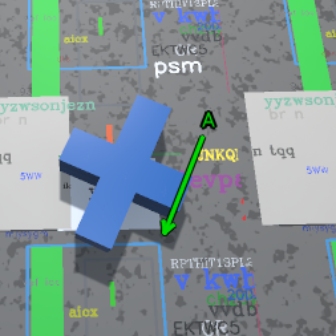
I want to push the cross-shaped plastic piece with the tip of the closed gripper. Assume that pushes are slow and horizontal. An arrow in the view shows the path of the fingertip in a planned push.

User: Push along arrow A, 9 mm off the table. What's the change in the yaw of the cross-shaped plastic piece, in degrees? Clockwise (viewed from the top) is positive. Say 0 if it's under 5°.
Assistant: 44
